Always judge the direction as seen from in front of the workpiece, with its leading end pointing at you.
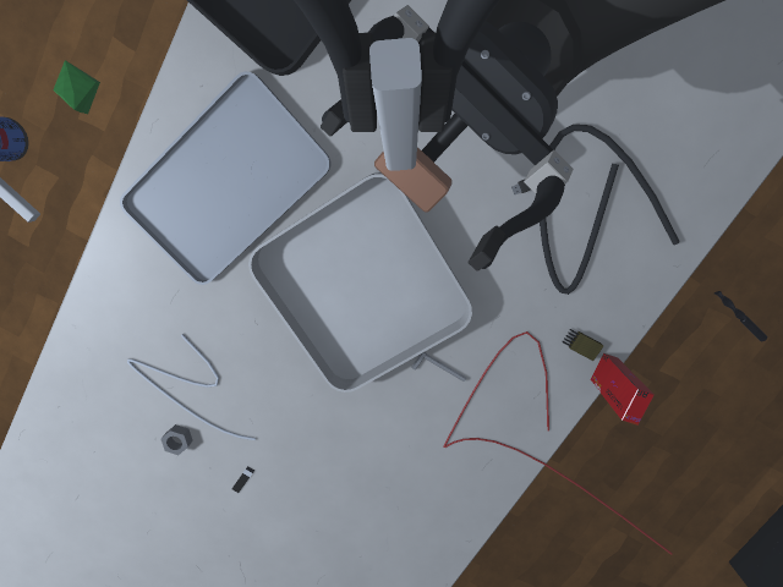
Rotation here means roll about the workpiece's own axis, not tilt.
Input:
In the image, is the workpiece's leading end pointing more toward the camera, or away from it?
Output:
Away
